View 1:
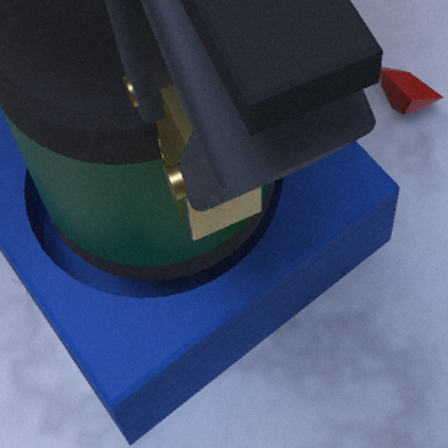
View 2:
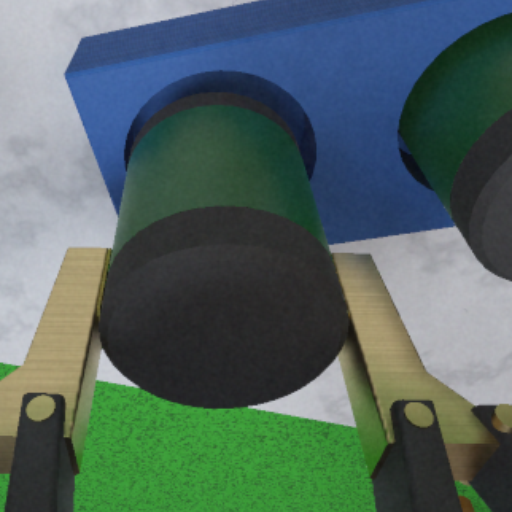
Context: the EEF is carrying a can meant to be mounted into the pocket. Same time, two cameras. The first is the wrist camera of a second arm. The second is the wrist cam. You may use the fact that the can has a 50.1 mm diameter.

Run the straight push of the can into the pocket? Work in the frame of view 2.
Yes. It's lined up and straight, so guide it straight in.
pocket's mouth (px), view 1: [154, 172]
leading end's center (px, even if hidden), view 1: [161, 173]
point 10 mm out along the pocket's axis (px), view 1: [149, 150]
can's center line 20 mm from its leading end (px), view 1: [151, 127]
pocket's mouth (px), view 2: [219, 163]
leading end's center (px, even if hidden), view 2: [214, 168]
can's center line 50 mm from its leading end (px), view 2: [220, 291]
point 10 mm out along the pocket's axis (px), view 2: [221, 182]
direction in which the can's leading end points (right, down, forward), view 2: [0.00, -0.64, 0.77]
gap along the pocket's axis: 1.3 mm
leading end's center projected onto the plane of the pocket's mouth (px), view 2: [214, 166]
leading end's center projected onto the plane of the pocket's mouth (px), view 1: [162, 176]

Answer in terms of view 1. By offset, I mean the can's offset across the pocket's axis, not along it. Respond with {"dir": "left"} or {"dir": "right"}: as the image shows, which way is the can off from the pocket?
{"dir": "right"}
